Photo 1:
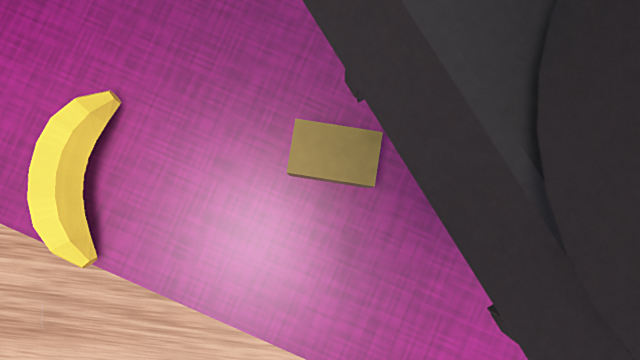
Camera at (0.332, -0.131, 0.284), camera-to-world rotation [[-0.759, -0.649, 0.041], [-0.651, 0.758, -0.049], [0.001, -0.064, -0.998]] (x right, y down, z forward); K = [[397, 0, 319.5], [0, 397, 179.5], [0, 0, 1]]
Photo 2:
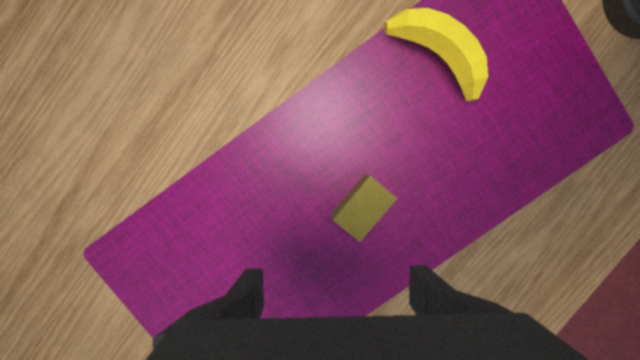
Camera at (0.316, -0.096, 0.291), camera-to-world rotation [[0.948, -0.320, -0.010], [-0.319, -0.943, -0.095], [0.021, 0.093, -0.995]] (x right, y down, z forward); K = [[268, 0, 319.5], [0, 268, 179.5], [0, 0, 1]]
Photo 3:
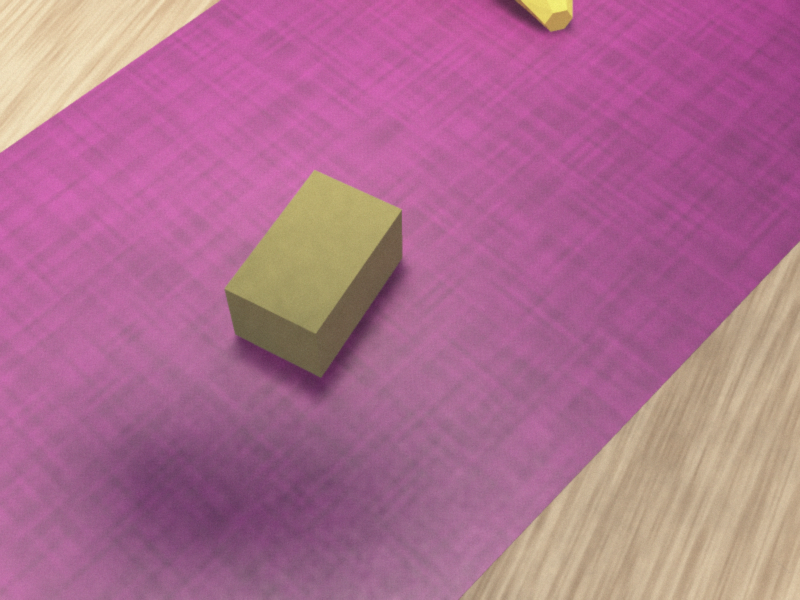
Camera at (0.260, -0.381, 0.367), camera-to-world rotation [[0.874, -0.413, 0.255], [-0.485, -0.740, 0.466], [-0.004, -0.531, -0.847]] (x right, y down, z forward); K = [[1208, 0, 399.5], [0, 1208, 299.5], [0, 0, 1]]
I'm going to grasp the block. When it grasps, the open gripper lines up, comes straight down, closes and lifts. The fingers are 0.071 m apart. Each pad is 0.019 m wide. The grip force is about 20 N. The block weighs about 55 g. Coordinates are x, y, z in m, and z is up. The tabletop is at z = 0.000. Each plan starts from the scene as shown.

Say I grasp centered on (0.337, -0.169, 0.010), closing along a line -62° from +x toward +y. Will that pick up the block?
Yes.

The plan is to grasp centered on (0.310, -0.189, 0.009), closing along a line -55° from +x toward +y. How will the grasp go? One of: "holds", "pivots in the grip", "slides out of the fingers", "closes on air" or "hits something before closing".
closes on air

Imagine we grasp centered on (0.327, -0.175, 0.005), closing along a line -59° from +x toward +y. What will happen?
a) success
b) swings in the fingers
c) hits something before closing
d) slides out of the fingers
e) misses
a

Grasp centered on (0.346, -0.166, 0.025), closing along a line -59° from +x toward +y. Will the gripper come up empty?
No
